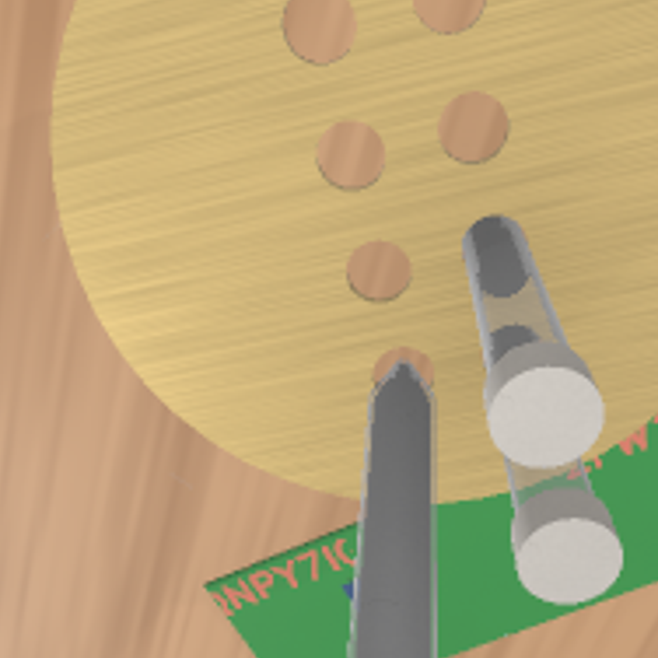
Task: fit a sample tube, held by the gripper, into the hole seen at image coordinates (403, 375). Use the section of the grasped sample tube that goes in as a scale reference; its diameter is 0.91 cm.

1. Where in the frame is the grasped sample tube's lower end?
(403, 365)
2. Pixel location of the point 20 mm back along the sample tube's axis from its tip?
(399, 464)
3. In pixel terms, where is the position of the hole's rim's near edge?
(403, 347)
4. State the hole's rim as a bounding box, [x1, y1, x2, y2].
[372, 347, 434, 403]
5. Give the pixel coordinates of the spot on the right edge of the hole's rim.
(434, 375)
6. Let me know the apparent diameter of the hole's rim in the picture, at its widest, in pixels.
62
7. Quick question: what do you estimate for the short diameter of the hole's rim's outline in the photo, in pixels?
56
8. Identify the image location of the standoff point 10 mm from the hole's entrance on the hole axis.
(404, 405)
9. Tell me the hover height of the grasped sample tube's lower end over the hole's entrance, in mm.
10
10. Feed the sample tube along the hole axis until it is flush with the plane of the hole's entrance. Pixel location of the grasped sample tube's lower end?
(403, 336)
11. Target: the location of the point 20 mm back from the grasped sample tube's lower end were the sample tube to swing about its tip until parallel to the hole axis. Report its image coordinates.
(404, 434)
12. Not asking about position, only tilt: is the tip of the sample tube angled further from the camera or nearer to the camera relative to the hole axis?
nearer
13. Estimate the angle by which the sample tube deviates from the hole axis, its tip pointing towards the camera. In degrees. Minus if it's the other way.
+13
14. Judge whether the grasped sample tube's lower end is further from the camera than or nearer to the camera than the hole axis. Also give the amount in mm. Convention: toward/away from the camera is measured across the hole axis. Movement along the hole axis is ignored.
7 mm nearer
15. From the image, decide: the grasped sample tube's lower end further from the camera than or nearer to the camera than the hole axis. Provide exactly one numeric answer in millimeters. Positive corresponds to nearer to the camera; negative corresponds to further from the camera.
+7
